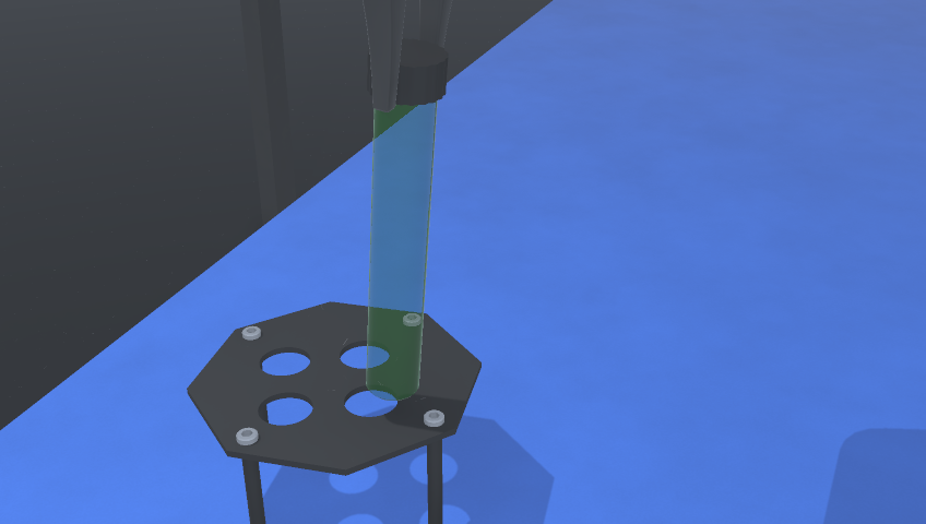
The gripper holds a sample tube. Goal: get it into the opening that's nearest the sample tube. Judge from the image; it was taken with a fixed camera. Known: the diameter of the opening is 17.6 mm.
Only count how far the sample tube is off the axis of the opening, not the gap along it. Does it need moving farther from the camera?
Yes.

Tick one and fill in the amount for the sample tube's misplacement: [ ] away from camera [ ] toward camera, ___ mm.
Toward camera, 5 mm

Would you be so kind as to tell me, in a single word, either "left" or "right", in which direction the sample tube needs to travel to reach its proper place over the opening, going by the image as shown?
left

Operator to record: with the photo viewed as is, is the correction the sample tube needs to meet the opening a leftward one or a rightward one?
Leftward

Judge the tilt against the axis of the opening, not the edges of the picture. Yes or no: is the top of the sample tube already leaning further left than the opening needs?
no

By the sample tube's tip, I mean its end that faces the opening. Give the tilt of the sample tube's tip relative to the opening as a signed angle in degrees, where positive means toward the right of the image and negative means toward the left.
-4°

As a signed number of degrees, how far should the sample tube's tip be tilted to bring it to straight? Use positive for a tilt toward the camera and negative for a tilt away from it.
+4°
